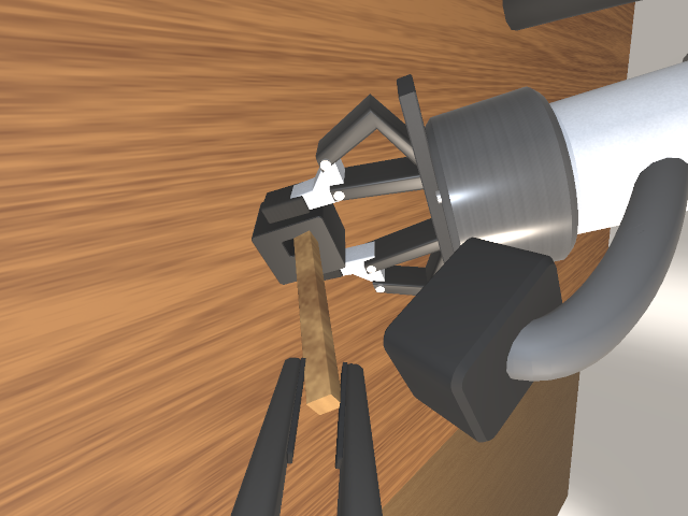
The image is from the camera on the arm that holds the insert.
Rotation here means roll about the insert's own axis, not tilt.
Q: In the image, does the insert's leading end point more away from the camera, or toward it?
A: away
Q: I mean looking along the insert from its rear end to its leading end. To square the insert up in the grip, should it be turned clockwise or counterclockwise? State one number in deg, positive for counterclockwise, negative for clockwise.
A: -32
